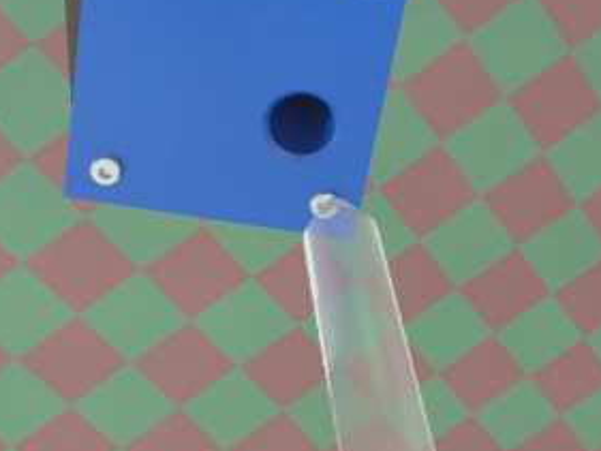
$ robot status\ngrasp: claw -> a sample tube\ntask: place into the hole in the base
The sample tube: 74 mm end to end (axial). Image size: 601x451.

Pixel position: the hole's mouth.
(302, 127)
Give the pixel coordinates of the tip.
(334, 205)
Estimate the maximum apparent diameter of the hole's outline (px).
67 px
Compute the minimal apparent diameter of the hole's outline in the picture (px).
61 px
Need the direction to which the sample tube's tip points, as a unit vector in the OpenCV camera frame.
[-0.20, -0.58, 0.79]
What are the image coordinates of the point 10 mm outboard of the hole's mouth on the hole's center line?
(304, 155)
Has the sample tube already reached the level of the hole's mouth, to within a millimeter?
No
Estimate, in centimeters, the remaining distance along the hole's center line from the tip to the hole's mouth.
3.0 cm
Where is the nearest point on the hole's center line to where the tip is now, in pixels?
(309, 220)
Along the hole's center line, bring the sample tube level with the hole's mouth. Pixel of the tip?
(324, 113)
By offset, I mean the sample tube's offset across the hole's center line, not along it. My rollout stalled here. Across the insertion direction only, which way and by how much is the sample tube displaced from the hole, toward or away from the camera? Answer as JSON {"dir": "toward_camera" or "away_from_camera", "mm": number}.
{"dir": "toward_camera", "mm": 2}
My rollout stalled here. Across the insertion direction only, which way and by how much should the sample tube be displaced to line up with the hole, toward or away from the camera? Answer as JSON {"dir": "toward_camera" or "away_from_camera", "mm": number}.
{"dir": "away_from_camera", "mm": 2}
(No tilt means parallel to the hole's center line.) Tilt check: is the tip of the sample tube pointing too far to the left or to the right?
left
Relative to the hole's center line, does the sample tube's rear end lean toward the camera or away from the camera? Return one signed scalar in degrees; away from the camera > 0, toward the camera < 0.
4
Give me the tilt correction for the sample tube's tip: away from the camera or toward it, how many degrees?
Away from the camera, 4°
